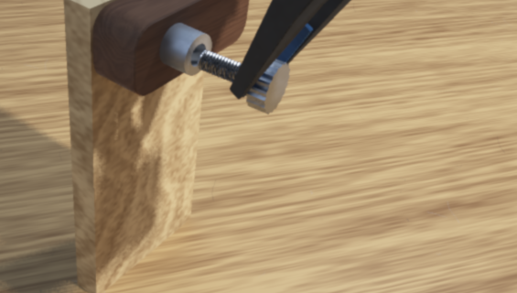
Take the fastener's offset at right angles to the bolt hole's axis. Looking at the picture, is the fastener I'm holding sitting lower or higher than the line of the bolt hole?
lower

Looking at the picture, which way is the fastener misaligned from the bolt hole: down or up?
Down

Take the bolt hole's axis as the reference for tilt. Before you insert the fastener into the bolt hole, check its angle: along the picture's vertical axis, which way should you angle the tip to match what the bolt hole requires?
Up

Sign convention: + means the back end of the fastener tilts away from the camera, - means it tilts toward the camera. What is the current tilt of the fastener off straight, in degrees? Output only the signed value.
+4

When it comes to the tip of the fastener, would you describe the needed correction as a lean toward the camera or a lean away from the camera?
Away

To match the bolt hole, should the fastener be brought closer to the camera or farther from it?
Farther

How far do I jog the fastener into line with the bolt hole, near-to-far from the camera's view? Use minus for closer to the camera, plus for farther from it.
+1.2 mm

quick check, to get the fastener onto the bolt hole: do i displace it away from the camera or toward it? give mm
away from the camera, 1.2 mm
